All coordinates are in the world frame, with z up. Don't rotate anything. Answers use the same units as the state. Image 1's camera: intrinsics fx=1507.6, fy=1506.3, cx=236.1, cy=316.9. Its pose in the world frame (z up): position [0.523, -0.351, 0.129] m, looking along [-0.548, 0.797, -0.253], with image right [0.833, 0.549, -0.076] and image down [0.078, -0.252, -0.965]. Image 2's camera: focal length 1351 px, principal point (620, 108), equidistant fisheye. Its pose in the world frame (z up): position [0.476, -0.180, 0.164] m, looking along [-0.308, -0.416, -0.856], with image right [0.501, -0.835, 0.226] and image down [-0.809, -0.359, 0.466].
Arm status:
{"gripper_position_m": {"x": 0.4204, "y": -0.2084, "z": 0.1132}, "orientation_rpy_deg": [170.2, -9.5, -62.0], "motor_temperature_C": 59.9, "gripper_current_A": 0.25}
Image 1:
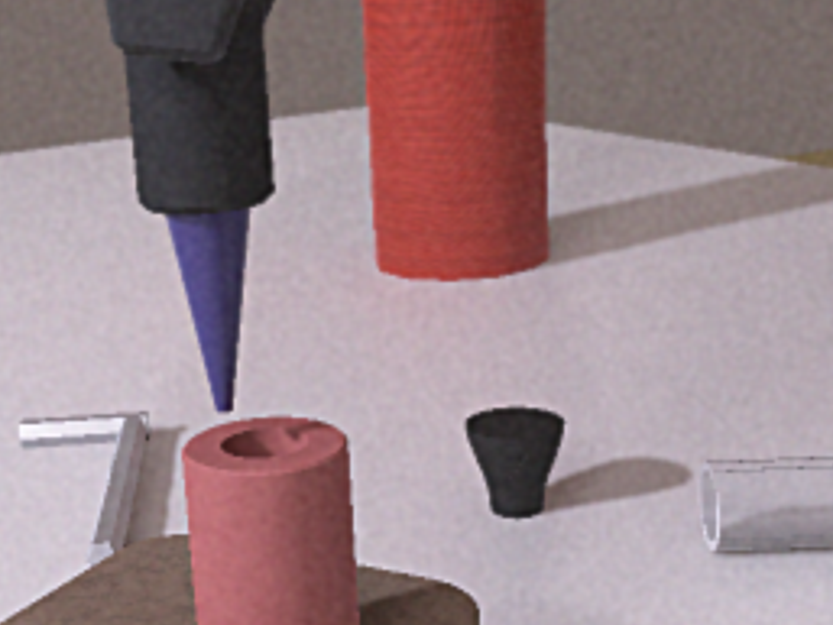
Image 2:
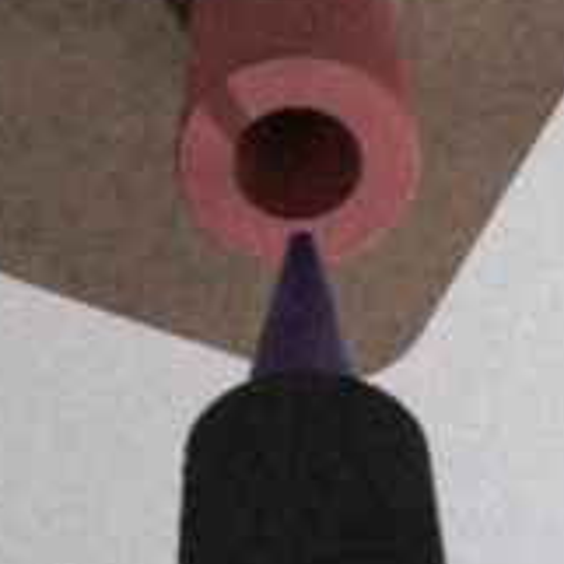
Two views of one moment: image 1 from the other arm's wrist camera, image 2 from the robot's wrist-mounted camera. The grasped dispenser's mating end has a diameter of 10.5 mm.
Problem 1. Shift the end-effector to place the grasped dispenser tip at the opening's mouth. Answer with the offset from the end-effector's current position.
{"x": 0.0041, "y": 0.0021, "z": -0.0044}
